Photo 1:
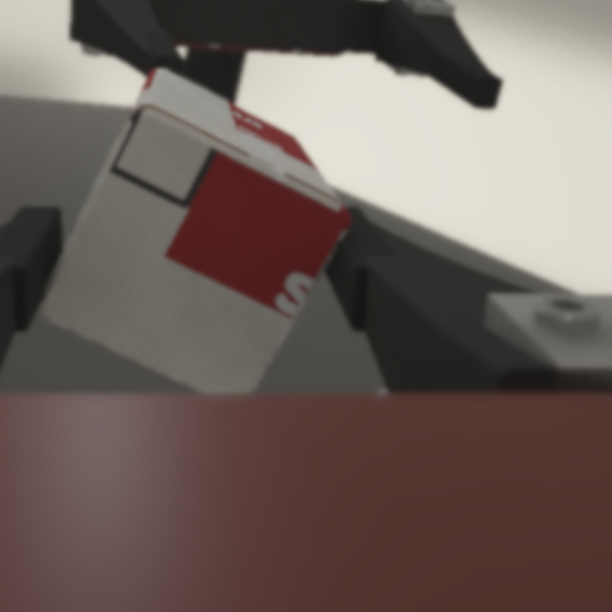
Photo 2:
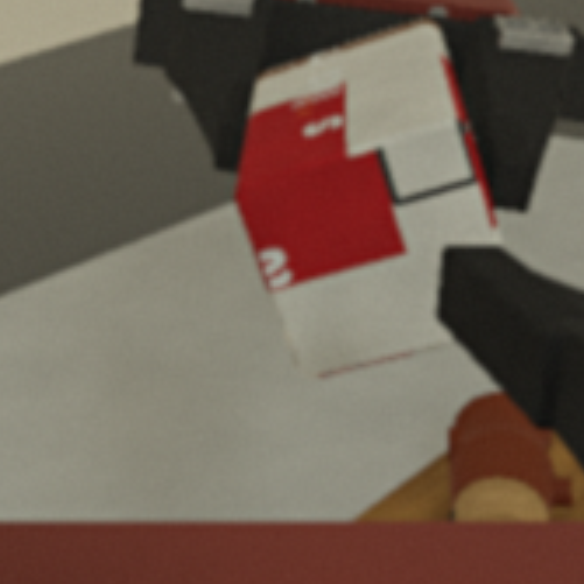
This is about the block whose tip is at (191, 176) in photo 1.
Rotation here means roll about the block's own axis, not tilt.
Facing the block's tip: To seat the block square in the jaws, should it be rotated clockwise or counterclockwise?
clockwise

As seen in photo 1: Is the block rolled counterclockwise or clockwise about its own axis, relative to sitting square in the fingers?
clockwise

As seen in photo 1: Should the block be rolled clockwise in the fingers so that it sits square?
no

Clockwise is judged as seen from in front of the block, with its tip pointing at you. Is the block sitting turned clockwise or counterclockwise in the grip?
counterclockwise
